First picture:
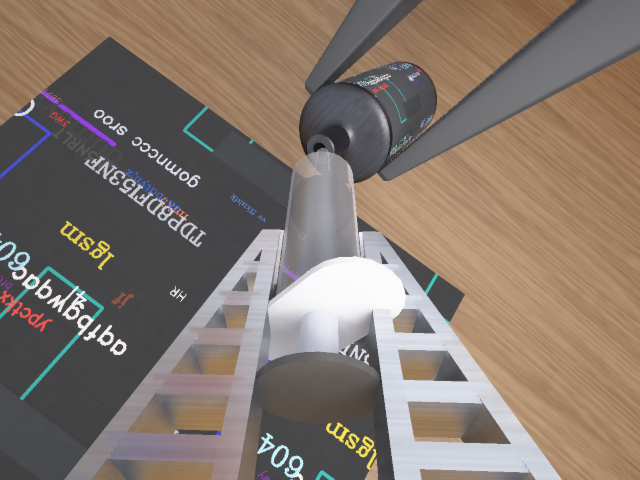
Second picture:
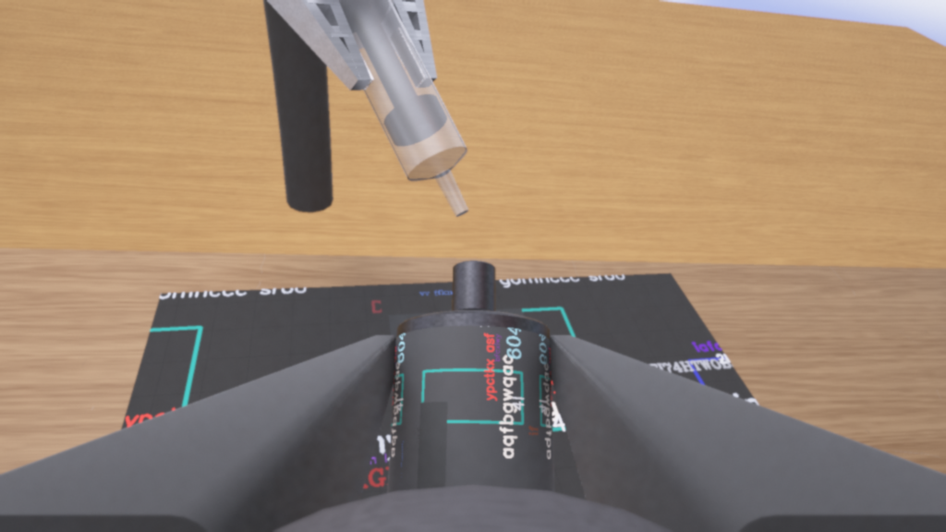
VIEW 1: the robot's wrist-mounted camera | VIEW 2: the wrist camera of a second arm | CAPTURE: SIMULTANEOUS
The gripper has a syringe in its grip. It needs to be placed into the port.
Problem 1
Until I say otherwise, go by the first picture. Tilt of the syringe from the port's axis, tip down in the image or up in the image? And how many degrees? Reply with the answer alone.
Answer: 24° up

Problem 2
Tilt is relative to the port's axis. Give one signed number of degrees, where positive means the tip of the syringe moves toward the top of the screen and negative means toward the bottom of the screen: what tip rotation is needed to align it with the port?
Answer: -24

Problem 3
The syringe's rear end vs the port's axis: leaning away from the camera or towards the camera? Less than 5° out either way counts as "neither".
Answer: Towards

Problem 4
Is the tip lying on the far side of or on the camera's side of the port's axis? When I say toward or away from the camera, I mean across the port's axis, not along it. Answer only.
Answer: Camera's side

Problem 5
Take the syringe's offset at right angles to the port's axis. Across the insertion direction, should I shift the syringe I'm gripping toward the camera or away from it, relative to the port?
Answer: I should shift it away from the camera.
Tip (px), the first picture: [322, 153]
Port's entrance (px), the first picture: [319, 149]
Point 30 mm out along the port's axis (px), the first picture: [272, 177]
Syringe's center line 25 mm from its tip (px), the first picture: [321, 197]
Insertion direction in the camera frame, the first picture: [0.50, -0.45, 0.74]
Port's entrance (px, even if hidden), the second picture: [474, 267]
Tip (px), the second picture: [462, 213]
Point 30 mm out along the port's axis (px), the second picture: [475, 171]
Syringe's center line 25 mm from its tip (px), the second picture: [422, 134]
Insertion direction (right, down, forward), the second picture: [-0.01, 0.95, -0.33]
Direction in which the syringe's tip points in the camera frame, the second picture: [0.45, 0.89, -0.11]
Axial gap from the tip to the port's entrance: 13 mm
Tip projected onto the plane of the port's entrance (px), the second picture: [461, 256]
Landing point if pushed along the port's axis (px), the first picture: [339, 142]

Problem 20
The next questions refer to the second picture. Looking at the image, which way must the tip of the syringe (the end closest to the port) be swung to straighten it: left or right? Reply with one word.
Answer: left

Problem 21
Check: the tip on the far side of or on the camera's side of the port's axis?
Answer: Camera's side
